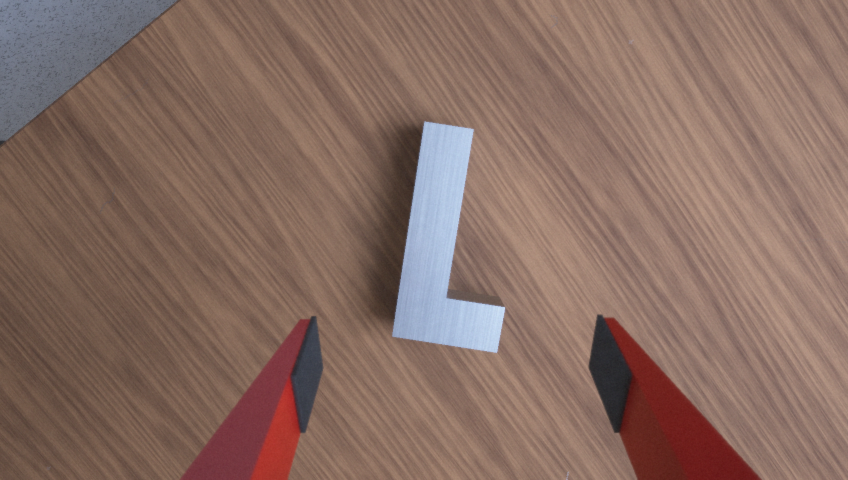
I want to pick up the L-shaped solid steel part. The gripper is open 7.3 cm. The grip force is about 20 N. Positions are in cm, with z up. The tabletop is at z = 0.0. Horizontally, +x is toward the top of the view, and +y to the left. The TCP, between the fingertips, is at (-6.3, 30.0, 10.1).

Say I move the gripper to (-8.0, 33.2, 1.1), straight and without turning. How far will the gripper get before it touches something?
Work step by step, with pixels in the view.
Path of the gripper's tip: (455, 341) to (375, 312)
Height above the table: 10.1 cm to 1.1 cm
After 8.6 cm, a finger hits the L-shaped solid steel part at (468, 330).
Answer: About 8.6 cm
